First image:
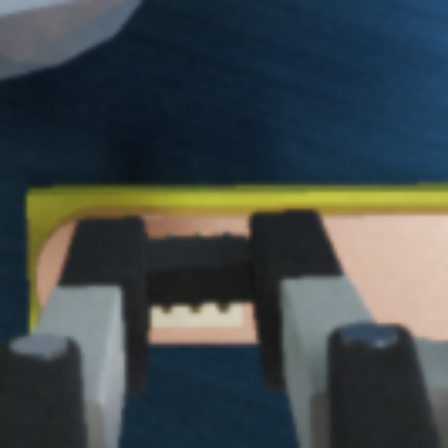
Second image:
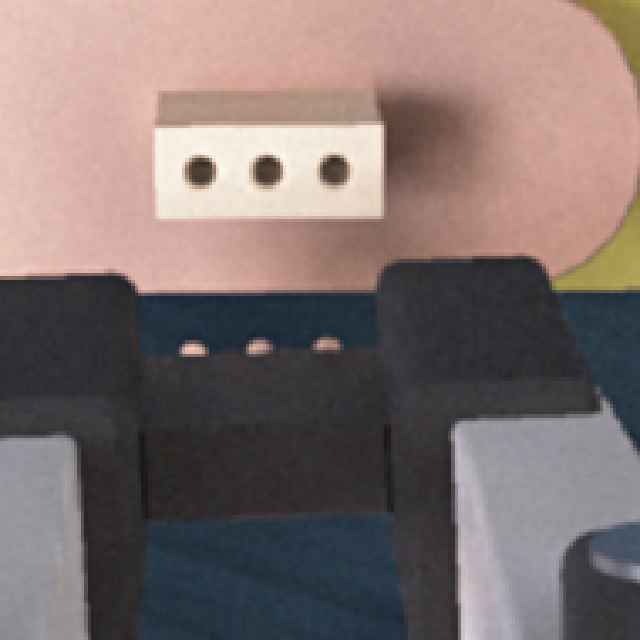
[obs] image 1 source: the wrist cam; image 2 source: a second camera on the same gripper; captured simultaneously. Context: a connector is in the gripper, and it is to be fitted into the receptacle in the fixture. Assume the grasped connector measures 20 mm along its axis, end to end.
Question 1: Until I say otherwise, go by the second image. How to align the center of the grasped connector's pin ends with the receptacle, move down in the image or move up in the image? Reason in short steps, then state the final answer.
Leading end at [260, 354], receptacle at [268, 172]
Gap along the axis ≈ 1.5 mm
Pushed straight in, it lands at [260, 346]
Its miss has a component of 174.3 px down in the image
Scale that way ≈ 18.69 px/mm
Offset = 174.3 / 18.69 = 9.3 mm
Answer: up
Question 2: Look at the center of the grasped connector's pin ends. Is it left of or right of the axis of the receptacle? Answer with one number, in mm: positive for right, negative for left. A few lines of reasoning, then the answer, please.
Leading end at [260, 354], receptacle at [268, 172]
Gap along the axis ≈ 1.5 mm
Pushed straight in, it lands at [260, 346]
Its miss has a component of 7.8 px left
Scale that way ≈ 19.11 px/mm
Offset = 7.8 / 19.11 = 0.4 mm
Answer: -0.4
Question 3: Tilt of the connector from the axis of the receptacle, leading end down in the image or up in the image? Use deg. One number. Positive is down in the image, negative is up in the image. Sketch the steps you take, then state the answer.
Leading end at [260, 354]
10 mm back along its center line: [263, 411]
If it were straight, that would be at [263, 411]
The difference has a component of 0.0 px down in the image
At about 19.94 px/mm, that's 0.0 / 19.94 = 0.0 mm
Its rear end leans asin(0.0 / 10) = 0° that way
Answer: 0
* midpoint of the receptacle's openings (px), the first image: [194, 307]
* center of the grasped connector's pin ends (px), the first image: [198, 237]
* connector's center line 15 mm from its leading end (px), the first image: [199, 273]
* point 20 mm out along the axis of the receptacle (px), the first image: [196, 366]
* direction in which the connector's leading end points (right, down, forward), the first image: [0.04, -0.11, 0.99]
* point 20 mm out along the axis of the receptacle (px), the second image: [275, 267]
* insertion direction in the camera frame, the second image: [0.04, -0.11, 0.99]
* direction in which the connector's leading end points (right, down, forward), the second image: [0.04, -0.11, 0.99]
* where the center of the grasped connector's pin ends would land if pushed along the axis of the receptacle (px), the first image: [197, 234]
